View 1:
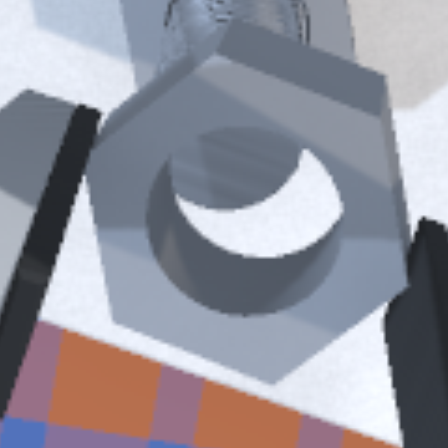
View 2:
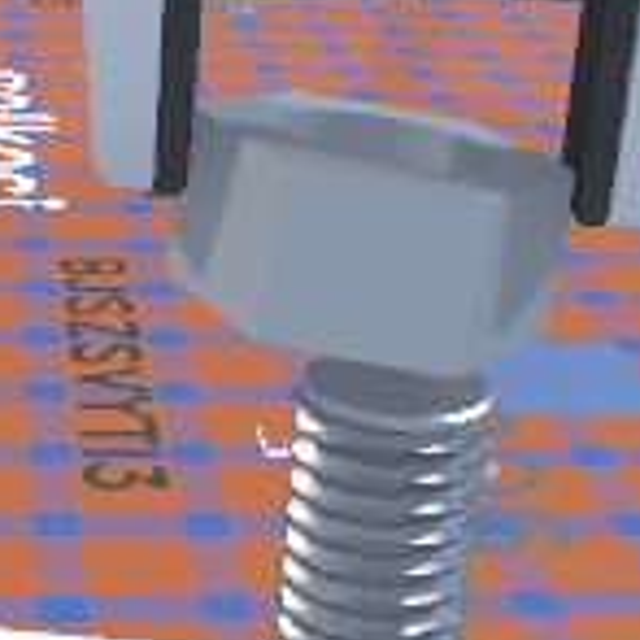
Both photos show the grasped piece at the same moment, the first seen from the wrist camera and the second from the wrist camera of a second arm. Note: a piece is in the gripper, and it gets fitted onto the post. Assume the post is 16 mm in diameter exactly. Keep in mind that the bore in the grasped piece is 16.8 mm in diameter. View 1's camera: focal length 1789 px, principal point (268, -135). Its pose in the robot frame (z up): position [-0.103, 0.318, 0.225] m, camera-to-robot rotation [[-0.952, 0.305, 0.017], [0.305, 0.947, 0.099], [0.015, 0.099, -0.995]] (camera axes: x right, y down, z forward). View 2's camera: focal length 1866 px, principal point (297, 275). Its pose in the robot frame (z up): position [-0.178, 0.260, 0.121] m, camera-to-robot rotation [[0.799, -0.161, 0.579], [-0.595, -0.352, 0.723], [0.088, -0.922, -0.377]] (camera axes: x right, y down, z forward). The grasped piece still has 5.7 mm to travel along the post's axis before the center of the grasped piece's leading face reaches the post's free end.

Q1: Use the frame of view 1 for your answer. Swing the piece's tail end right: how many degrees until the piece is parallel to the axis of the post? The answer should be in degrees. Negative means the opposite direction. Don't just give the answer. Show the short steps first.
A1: Leading end at (260, 170)
10 mm back along its center line: (248, 207)
If it were straight, that would be at (257, 210)
The difference has a component of 9.3 px left
At about 11.56 px/mm, that's 9.3 / 11.56 = 0.8 mm
Its tail end leans asin(0.8 / 10) = 5° that way, so its leading end points right
=> 5
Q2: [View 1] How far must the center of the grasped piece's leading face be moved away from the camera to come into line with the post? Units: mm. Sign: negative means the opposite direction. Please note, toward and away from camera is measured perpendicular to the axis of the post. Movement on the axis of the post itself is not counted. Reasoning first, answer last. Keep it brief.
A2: View 1: leading end at (260, 170), post at (223, 136)
View 2: leading end at (354, 308), post at (395, 382)
Let g be the gap along the axis, d the offset away from view 1's camera, and s the offset to the right in view 1
s ≈ 3.7 mm
In view 1 it looks 2.7 mm out along the axis: 0.33 g + 0.94 d - 0.03 s = 2.7
In view 2 it looks 5.3 mm out along the axis: 0.94 g + 0.32 d - 0.11 s = 5.3
Solving: g = 5.7 mm, d = 1.0 mm
=> -1.0
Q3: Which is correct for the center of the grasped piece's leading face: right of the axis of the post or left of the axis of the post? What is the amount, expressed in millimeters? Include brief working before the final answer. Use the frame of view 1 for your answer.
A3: Leading end at (260, 170), post at (223, 136)
Gap along the axis ≈ 5.7 mm
Pushed straight on, it lands at (261, 148)
Its miss has a component of 39.1 px right
Scale that way ≈ 10.52 px/mm
Offset = 39.1 / 10.52 = 3.7 mm
=> Right, 3.7 mm
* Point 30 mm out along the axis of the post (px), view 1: (207, 263)
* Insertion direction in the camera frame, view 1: [0.02, -0.19, 0.98]
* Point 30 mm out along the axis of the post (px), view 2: (438, 0)
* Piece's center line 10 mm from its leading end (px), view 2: (378, 185)
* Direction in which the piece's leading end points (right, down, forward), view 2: [-0.17, 0.94, 0.29]
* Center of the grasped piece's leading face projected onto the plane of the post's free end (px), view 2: (347, 378)
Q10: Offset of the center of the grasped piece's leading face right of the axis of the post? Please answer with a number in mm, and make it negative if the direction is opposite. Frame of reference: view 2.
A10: -3.8
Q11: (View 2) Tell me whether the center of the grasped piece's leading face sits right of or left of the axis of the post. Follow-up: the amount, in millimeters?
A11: Left, 3.8 mm
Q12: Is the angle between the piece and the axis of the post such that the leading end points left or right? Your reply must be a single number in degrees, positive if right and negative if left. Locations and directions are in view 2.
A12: -5
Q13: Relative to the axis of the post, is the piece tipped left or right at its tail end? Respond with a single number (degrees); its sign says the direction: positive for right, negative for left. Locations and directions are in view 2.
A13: 5
